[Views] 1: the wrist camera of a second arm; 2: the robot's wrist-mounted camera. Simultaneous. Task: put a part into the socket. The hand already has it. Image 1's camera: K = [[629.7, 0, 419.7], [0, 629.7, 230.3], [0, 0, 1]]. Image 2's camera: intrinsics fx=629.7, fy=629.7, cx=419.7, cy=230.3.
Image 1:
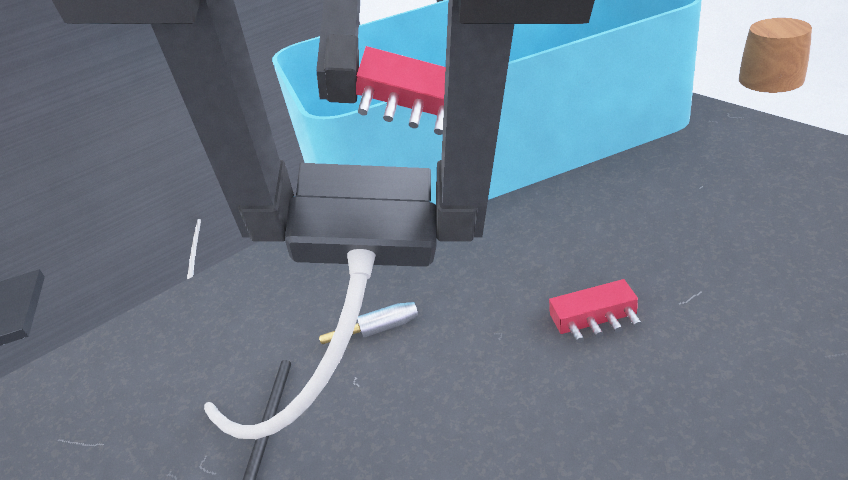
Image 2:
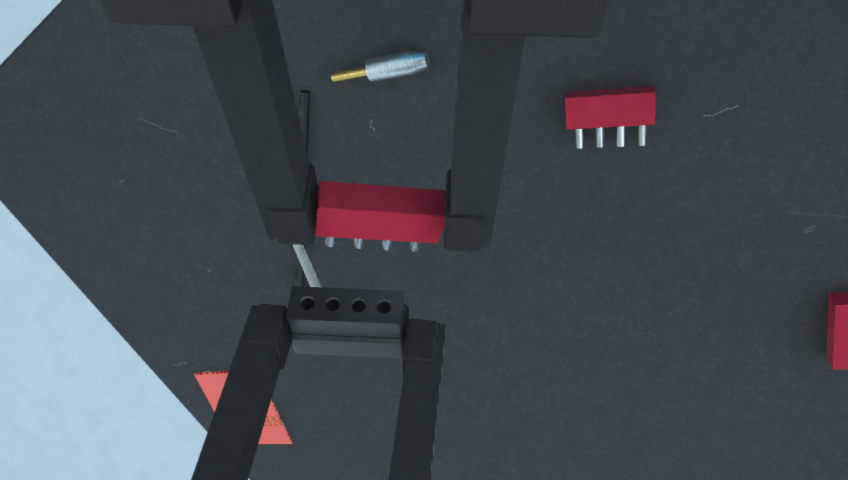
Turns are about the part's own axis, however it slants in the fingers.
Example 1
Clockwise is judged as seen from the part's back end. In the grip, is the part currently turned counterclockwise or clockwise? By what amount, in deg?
6 degrees counterclockwise

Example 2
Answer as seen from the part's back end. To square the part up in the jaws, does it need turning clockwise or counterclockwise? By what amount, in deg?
6 degrees clockwise

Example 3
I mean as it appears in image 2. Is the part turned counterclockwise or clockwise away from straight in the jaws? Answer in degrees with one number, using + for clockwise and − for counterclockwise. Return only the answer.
-6

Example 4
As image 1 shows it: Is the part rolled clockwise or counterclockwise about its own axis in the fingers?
clockwise
